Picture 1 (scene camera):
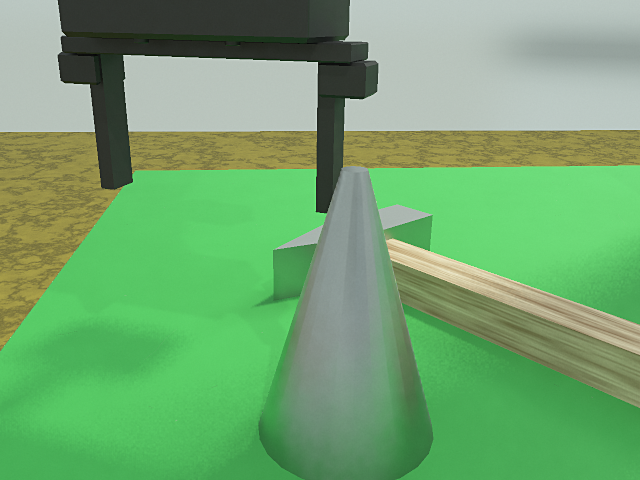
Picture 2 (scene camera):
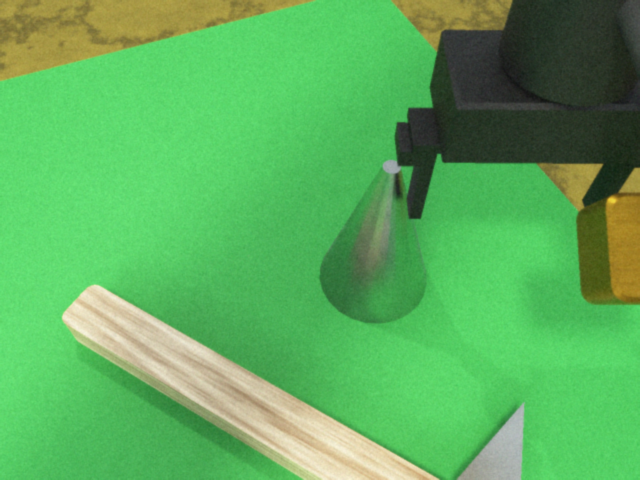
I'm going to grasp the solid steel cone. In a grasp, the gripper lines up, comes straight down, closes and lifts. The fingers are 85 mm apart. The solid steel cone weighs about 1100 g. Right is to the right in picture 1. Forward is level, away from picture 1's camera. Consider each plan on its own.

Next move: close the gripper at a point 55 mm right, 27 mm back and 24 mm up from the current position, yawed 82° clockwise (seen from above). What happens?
The fingers miss it, and close on air.

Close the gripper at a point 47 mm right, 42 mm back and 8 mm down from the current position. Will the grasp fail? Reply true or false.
true

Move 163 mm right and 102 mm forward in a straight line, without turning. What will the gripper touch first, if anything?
Nothing

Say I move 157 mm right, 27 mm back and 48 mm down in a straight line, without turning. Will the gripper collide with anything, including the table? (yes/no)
yes
